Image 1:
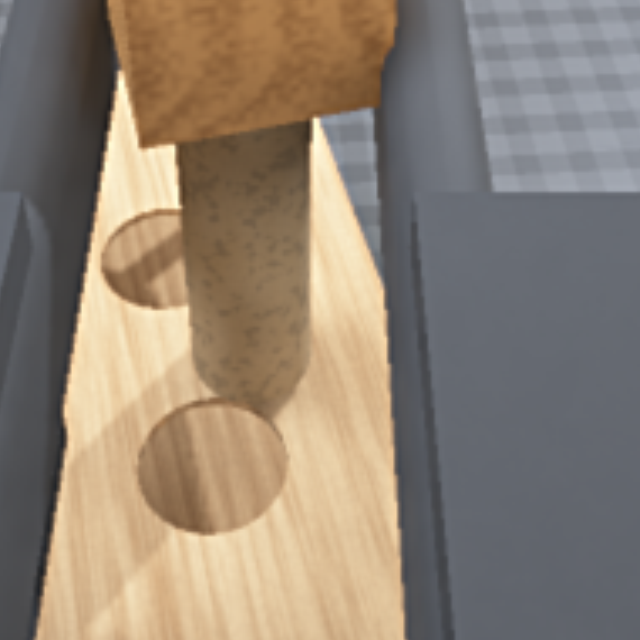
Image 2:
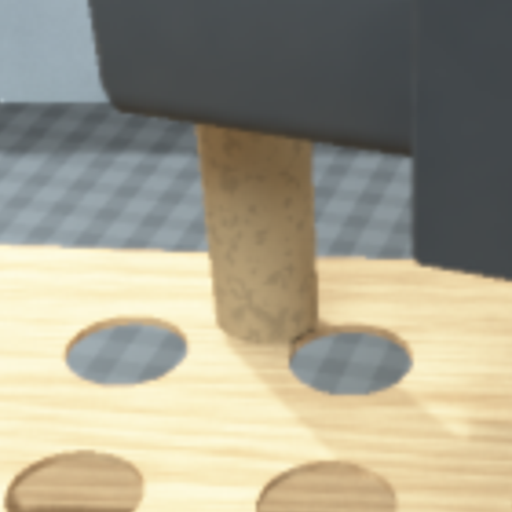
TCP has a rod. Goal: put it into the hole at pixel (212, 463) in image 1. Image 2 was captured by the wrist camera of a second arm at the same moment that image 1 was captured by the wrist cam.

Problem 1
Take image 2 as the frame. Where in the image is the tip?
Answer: (267, 314)
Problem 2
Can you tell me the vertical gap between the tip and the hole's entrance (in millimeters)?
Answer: 1.9 mm
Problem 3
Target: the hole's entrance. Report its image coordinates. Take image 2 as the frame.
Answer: (351, 358)
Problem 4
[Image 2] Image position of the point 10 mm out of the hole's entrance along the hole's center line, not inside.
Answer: (349, 297)
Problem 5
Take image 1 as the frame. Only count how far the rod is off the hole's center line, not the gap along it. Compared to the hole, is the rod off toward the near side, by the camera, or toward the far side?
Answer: Toward the far side, 14.2 mm.
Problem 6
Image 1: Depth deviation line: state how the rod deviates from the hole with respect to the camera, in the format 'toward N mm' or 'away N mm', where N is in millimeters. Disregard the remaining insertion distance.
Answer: away 14.2 mm
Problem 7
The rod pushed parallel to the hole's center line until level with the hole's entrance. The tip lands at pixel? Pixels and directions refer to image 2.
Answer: (267, 325)
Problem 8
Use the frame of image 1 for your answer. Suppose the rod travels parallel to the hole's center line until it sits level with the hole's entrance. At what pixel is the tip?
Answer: (252, 360)
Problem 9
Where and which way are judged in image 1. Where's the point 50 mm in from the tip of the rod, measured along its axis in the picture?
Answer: (240, 58)
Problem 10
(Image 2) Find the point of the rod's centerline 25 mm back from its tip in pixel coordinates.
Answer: (255, 153)
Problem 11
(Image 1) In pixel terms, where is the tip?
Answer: (251, 351)
